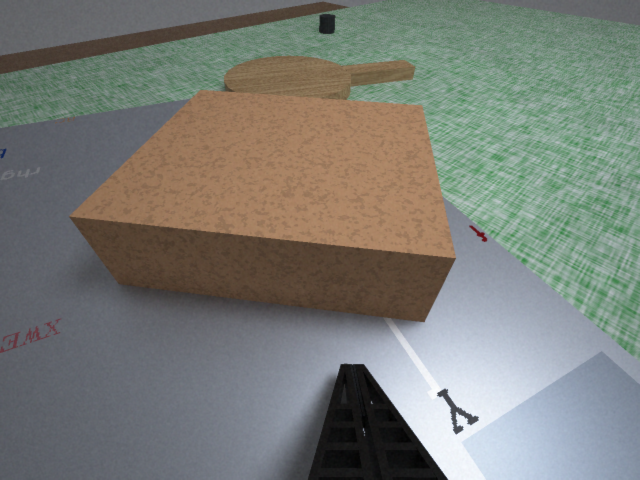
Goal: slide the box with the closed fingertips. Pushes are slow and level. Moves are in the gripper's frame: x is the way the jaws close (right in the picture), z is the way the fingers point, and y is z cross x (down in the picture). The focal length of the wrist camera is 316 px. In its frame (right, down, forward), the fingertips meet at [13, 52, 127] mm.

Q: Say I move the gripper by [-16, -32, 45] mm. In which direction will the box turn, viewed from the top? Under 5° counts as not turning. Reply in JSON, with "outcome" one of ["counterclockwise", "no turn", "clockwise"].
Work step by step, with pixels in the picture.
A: The push goes from [352, 369] to [313, 262].
In the picture, it goes mostly up.
The center of mass is at [290, 183]. Projected to the push's height, it's at [291, 203].
The push's line passes through the center of mass.
Pushing up, through the center of mass, slides it with almost no turn.
Answer: {"outcome": "no turn"}

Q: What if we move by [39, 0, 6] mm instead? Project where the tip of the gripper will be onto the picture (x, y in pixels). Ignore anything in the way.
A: [442, 361]

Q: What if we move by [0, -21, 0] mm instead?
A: [353, 320]
